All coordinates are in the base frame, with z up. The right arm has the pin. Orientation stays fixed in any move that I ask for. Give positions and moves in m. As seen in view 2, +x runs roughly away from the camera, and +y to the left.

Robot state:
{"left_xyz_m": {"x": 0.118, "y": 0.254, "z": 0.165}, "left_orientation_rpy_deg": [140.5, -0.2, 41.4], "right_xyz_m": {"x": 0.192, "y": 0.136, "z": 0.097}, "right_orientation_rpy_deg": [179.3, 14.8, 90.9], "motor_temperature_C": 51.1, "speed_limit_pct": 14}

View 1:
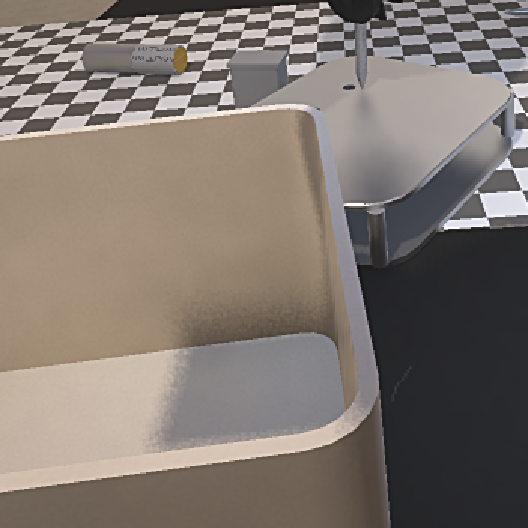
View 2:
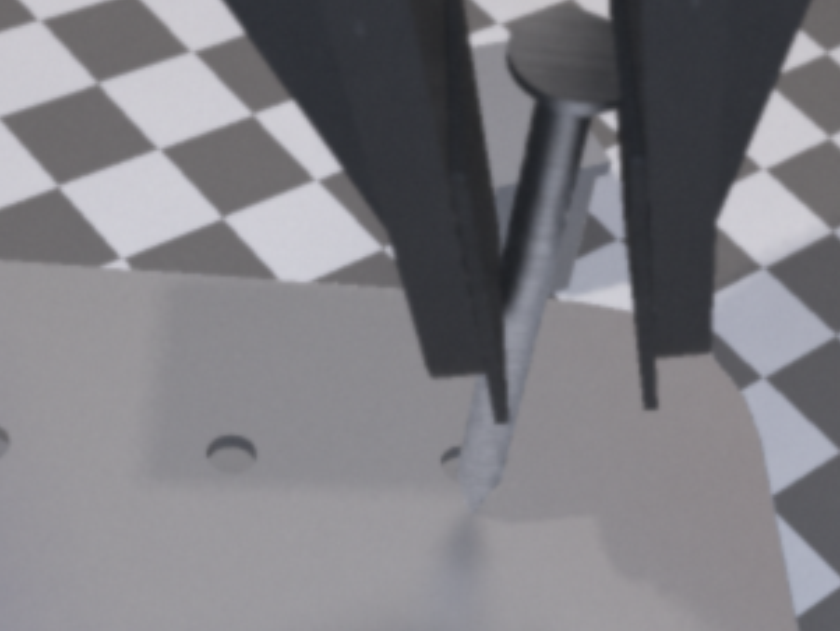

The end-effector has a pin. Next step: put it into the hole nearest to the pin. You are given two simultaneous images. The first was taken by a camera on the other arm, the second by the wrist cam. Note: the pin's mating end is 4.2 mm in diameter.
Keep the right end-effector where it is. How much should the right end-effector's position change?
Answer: {"x": 0.000, "y": 0.000, "z": 0.000}
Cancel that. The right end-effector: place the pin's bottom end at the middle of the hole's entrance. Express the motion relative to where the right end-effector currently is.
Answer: {"x": 0.006, "y": 0.001, "z": 0.000}
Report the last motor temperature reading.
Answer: 51.1 C
